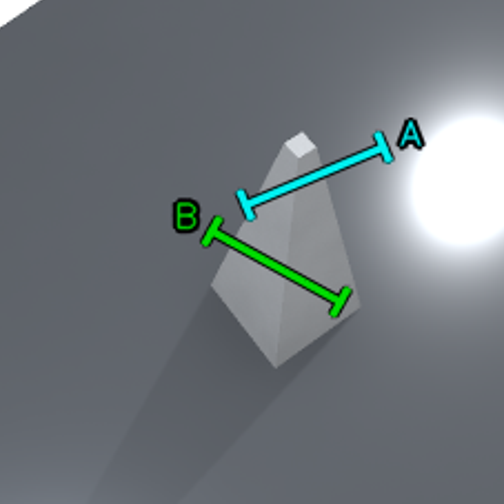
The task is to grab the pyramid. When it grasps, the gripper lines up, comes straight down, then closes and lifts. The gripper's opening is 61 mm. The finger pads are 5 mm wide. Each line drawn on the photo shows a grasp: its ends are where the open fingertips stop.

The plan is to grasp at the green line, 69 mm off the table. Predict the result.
It slips out as the fingers close.
